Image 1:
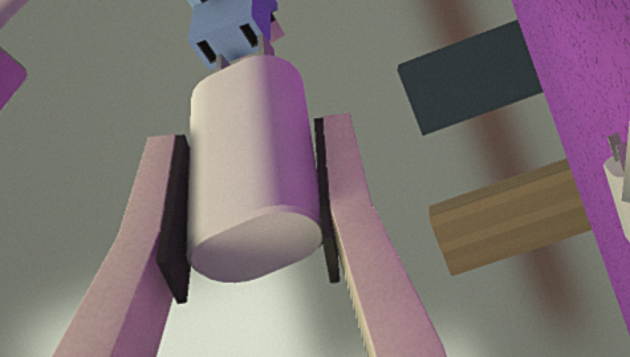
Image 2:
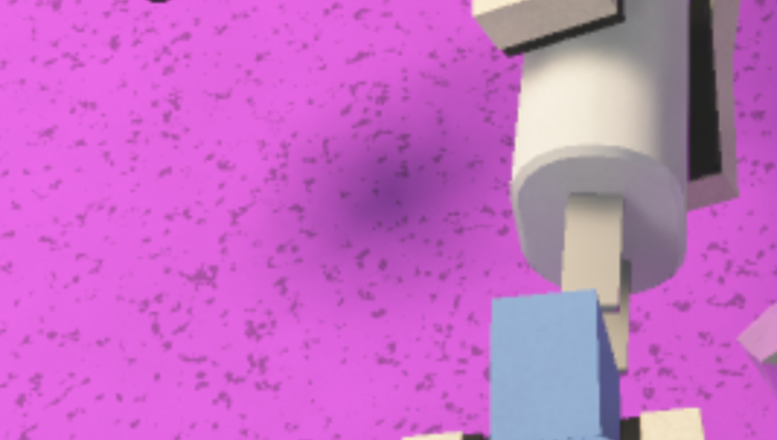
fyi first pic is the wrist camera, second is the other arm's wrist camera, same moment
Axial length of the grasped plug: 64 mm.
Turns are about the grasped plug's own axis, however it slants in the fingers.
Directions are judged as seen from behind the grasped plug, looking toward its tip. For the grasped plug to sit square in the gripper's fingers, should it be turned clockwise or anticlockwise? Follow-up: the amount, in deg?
21° clockwise

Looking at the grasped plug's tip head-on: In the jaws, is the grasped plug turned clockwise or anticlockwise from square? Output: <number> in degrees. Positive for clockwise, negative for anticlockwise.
21

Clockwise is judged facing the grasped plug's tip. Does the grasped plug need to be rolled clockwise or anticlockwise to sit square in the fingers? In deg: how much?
21° anticlockwise
